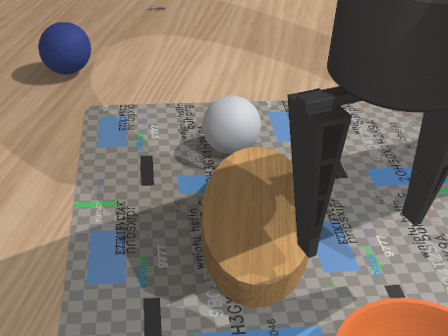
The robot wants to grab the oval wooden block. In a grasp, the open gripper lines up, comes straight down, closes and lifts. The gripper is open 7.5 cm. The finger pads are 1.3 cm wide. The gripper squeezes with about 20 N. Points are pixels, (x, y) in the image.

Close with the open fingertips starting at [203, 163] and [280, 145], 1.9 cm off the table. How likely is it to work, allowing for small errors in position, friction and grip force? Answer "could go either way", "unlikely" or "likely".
unlikely
